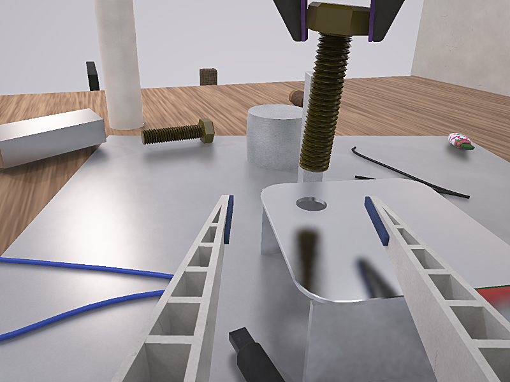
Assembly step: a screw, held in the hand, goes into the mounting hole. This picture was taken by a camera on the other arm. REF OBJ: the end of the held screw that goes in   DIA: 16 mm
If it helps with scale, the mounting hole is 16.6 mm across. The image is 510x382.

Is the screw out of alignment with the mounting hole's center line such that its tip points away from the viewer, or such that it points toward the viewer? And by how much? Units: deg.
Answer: Away, 1°
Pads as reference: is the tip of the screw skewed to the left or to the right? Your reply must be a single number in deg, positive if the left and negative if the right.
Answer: 7
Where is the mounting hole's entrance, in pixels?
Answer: [311, 203]
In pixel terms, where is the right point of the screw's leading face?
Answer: [327, 168]
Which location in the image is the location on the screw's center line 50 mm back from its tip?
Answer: [330, 68]
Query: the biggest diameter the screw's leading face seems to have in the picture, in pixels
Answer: 28 px
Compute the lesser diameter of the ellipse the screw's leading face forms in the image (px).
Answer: 11 px
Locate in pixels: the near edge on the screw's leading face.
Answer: [312, 172]
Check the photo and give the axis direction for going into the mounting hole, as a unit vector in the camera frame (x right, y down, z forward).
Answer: [-0.02, 0.91, 0.42]
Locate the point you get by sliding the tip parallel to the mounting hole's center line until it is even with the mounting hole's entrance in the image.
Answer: [310, 201]
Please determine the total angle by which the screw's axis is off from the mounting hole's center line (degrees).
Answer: 4°
